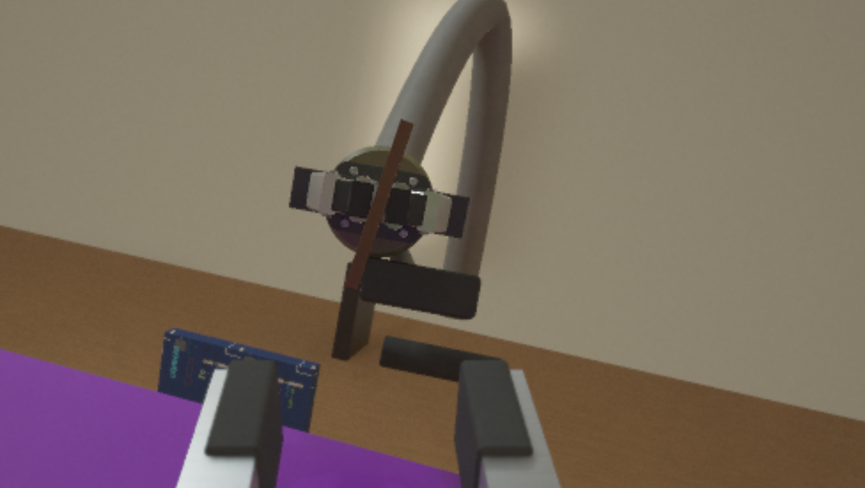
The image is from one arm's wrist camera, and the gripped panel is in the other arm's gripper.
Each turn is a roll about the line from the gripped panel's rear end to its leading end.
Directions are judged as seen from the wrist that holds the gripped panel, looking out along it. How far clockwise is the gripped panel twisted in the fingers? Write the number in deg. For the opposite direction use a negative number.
-9

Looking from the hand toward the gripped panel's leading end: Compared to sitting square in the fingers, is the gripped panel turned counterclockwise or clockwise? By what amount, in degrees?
Counterclockwise, 9°
